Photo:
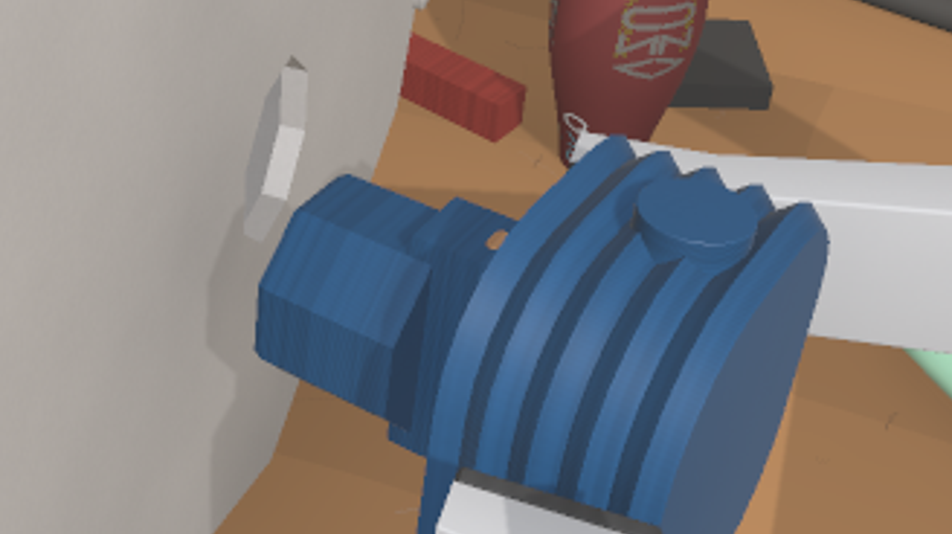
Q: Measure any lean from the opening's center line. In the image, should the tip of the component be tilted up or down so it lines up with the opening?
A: down

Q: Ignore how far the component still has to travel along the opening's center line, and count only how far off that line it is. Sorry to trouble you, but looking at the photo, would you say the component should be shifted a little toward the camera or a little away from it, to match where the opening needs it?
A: away

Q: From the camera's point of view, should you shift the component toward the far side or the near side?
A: The far side

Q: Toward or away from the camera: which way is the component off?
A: Toward the camera

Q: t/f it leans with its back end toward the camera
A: true

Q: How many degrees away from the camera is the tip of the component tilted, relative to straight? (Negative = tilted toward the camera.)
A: 12°

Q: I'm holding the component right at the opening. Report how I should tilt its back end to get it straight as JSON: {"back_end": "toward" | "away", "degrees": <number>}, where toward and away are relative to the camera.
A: {"back_end": "away", "degrees": 12}

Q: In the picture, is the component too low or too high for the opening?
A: It's too low in the picture.

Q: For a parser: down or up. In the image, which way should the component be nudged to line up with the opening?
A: up
